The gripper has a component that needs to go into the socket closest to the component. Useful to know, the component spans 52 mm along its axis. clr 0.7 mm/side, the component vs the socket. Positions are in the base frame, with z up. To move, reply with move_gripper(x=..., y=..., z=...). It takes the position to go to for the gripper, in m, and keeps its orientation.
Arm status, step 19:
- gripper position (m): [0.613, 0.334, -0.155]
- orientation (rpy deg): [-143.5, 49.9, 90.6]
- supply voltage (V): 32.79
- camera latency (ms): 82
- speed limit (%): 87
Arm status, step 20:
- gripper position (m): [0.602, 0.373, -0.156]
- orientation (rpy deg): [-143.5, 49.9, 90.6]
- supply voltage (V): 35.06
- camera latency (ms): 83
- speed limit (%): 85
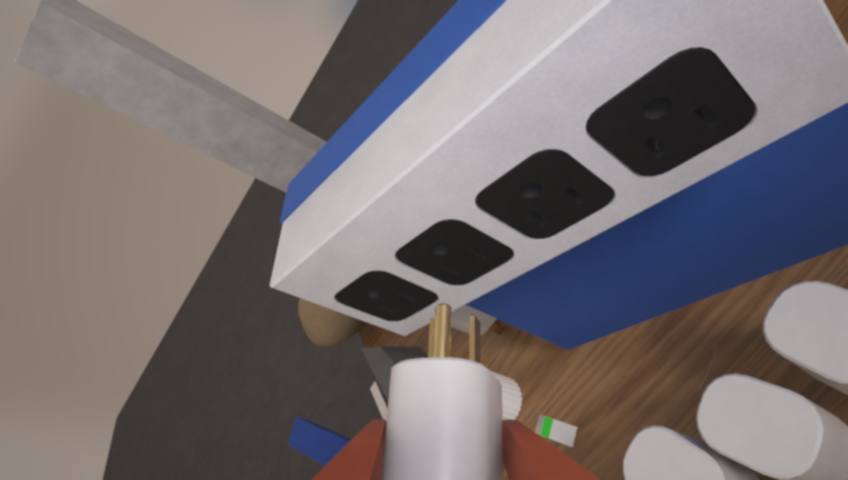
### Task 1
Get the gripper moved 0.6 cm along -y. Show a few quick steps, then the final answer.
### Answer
Now at [0.602, 0.373, -0.156]
Move by [0.000, -0.006, 0.000]
x: 0.602 + 0.000 = 0.602
y: 0.373 - 0.006 = 0.367
z: -0.156 + 0.000 = -0.156
=> move_gripper(x=0.602, y=0.367, z=-0.156)
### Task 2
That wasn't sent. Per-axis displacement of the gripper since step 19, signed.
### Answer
[-0.011, 0.039, -0.001]
